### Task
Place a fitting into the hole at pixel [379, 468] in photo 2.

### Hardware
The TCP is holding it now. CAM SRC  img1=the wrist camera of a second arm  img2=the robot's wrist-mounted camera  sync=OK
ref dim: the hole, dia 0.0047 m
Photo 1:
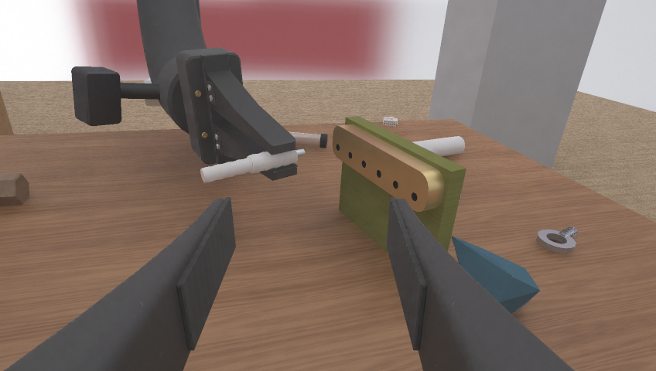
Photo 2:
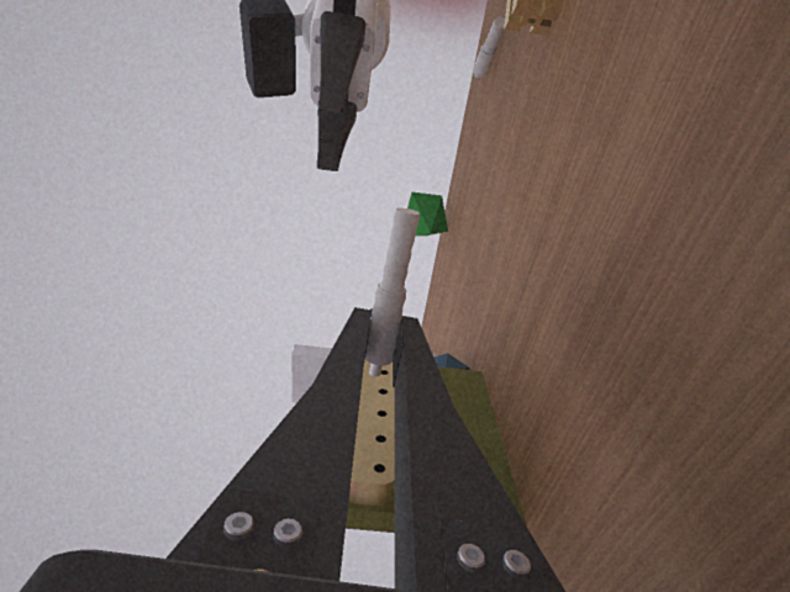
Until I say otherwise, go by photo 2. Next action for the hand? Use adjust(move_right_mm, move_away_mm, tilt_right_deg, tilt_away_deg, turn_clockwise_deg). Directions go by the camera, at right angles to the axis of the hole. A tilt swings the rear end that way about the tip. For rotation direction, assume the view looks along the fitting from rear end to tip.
adjust(6.6, -13.4, -4, -3, 0)
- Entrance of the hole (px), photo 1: (337, 147)
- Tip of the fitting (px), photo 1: (303, 152)
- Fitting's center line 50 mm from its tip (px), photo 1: (225, 170)
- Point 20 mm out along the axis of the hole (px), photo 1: (312, 151)
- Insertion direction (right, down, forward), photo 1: [0.87, -0.17, 0.45]
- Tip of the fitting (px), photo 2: (374, 373)
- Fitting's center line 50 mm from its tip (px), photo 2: (400, 248)
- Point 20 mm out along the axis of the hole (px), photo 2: (385, 427)
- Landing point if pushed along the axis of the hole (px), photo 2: (366, 441)
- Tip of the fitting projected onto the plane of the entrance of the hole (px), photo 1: (348, 145)

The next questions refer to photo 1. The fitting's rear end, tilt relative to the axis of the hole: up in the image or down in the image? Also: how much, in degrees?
Down, 4.6°
